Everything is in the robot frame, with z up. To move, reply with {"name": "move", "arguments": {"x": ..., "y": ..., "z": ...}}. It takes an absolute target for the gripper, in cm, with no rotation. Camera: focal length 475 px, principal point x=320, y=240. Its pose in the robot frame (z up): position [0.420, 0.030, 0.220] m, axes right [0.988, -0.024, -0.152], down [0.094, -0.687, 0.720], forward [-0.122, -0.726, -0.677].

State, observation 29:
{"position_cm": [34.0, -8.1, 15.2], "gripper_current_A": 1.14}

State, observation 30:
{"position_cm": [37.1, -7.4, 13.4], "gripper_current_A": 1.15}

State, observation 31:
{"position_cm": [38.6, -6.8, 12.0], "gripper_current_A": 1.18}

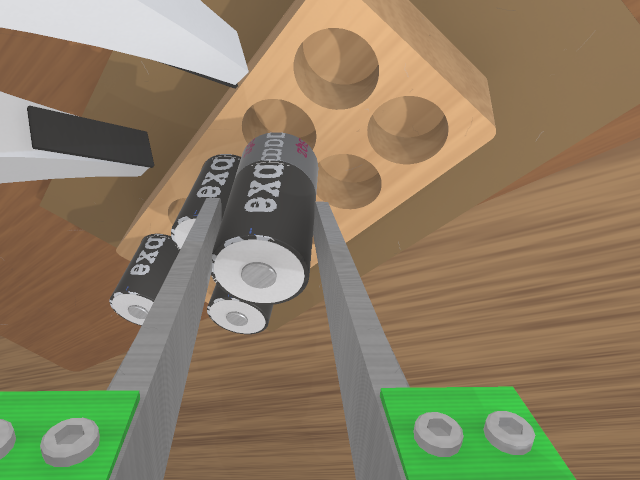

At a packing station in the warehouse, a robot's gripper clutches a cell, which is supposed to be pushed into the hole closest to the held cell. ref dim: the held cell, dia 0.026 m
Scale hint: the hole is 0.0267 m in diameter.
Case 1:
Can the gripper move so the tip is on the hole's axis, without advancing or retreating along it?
{"name": "move", "arguments": {"x": 38.3, "y": -6.4, "z": 12.0}}
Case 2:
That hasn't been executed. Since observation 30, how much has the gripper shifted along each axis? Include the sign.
[1.5, 0.6, -1.4]
